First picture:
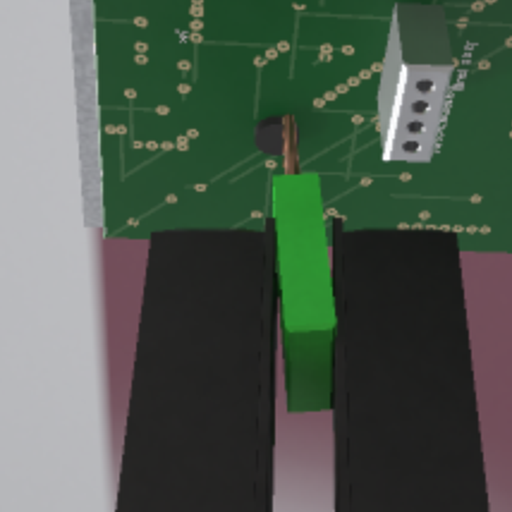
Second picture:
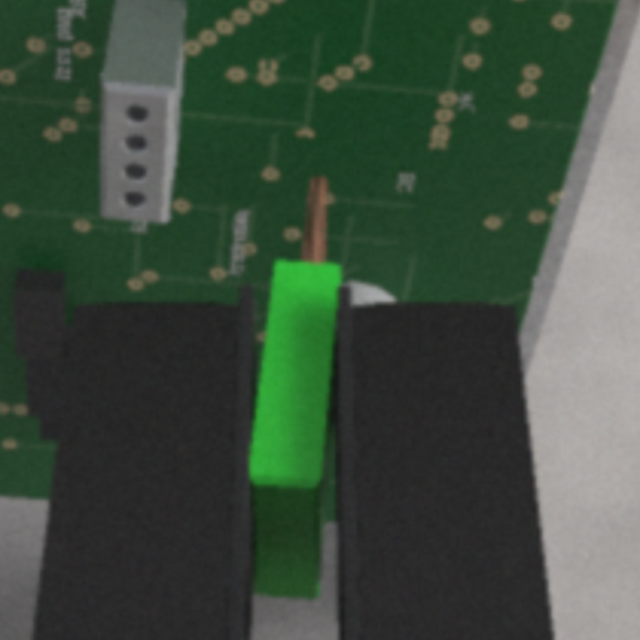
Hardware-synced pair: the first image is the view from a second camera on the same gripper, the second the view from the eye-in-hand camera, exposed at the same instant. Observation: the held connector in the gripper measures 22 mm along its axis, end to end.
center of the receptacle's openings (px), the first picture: (417, 118)
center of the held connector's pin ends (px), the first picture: (289, 149)
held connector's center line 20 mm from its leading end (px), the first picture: (308, 349)
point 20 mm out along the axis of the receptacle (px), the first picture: (442, 303)
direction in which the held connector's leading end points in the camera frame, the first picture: [-0.08, -0.70, 0.71]
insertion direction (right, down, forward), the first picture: [-0.03, -0.70, 0.71]
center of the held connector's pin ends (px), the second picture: (318, 225)
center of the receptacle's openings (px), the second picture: (135, 159)
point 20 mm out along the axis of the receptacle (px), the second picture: (97, 425)
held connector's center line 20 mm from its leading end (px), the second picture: (288, 510)
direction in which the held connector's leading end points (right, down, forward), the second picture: [0.08, -0.69, 0.72]
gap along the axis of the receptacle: 4.4 mm
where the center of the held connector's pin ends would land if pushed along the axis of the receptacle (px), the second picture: (320, 173)
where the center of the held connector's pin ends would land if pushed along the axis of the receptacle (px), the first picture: (288, 113)
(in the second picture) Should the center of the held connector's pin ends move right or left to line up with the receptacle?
left
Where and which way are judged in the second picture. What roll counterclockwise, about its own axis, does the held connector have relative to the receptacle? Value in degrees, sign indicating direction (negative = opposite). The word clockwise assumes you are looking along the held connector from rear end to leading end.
5.4
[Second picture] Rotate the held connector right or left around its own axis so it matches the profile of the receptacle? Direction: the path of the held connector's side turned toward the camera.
right
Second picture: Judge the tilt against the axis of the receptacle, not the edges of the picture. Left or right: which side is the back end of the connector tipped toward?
Left
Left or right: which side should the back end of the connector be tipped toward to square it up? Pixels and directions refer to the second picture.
Right
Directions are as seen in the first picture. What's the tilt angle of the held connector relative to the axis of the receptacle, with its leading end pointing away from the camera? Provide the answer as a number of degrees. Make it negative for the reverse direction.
-0.4
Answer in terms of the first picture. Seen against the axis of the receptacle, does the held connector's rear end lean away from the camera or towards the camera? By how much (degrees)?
away, 0.4°
